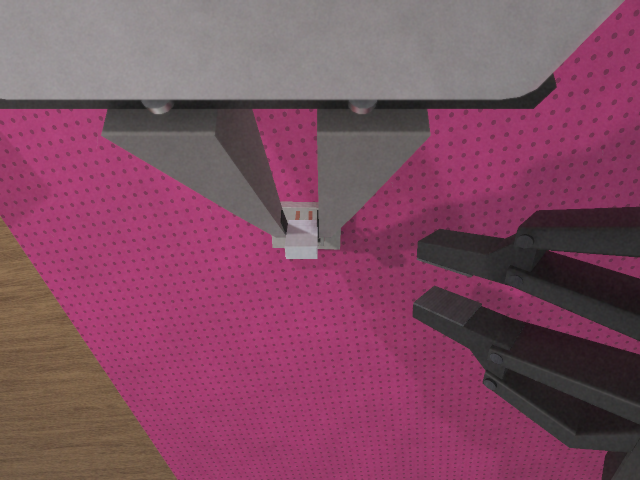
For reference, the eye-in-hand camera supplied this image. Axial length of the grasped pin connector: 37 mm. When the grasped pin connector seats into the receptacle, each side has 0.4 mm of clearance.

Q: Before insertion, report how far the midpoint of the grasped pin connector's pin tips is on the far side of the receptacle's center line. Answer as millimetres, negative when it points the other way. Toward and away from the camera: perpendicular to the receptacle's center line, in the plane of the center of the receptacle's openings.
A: -18.9

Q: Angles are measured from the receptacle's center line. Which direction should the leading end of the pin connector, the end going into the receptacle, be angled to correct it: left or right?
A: right

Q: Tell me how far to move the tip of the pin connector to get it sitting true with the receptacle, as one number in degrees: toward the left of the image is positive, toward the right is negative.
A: -6°

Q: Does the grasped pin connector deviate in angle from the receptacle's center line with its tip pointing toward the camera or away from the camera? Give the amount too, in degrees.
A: toward, 17 deg

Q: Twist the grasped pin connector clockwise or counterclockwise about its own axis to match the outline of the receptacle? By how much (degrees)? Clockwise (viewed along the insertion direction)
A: 0 deg

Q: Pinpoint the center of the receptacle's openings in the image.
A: (312, 240)

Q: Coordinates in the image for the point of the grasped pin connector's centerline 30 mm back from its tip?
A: (301, 243)

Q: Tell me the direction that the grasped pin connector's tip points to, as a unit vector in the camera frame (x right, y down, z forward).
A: [0.00, -0.66, 0.75]

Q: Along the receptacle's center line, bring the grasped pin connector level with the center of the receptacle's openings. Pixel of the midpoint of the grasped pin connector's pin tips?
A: (304, 211)
